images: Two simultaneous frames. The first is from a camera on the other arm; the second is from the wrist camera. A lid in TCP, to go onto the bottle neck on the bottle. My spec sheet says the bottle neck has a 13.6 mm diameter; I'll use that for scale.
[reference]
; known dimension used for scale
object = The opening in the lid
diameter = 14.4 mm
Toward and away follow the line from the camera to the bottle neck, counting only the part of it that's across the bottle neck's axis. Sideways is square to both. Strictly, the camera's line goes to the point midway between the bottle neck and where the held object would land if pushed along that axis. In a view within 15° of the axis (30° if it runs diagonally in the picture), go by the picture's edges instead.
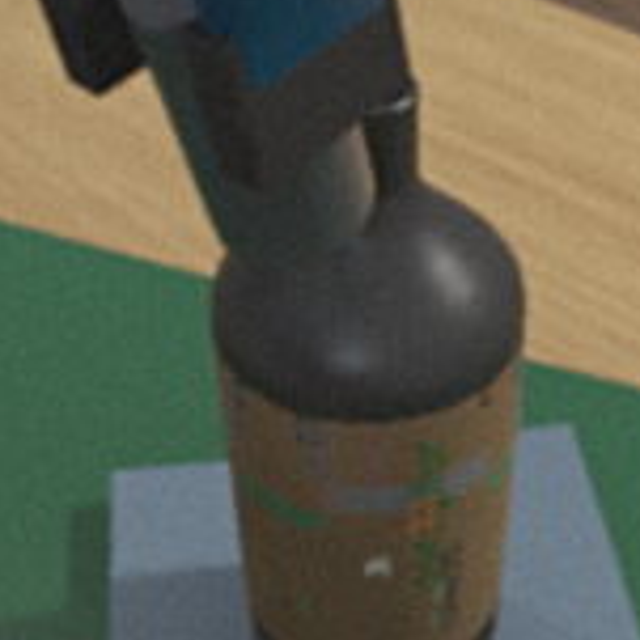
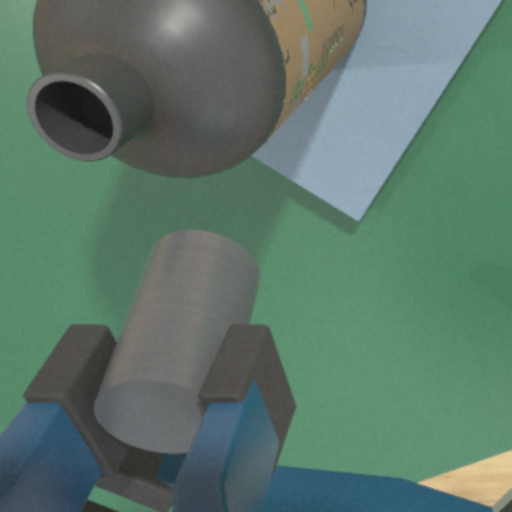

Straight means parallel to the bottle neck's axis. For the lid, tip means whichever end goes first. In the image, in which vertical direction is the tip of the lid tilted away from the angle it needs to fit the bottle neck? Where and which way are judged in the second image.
Up
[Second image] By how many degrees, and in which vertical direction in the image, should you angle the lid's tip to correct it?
15° down
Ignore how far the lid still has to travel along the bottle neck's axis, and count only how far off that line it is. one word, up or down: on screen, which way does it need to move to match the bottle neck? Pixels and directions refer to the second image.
up
